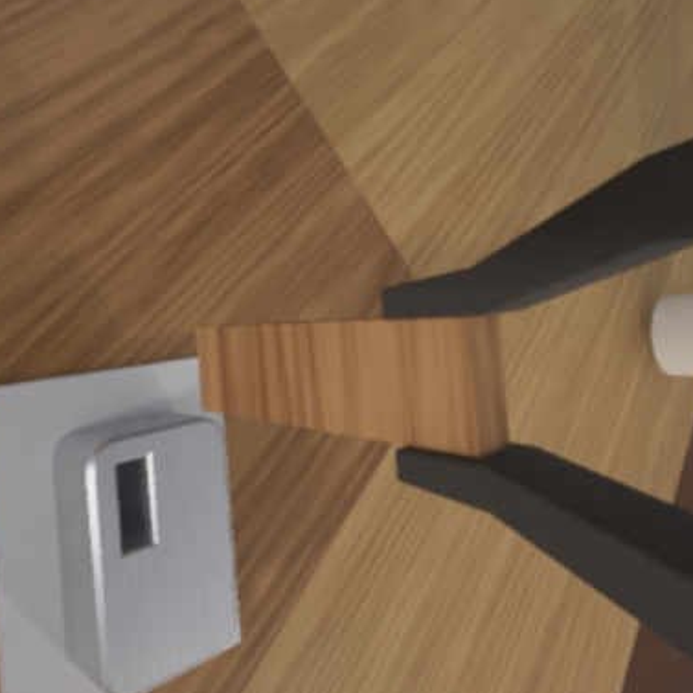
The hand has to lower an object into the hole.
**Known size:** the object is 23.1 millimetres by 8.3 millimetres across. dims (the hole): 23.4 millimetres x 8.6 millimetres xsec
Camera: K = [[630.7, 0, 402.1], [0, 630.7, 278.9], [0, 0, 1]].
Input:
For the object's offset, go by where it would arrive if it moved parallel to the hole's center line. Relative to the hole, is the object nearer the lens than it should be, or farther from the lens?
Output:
Farther

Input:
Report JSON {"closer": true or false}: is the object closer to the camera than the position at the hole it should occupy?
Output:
{"closer": false}

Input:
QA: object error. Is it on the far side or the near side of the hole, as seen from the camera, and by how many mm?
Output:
Far side, 6 mm

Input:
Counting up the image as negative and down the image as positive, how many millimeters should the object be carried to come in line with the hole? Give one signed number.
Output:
+39 mm

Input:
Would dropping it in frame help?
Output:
Yes

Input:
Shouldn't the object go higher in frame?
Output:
No

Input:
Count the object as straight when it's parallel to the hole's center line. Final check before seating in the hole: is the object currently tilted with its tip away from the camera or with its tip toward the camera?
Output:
It is tilted with its tip 4° away from the camera.

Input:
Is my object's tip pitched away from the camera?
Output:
Yes.

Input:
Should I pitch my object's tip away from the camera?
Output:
No.
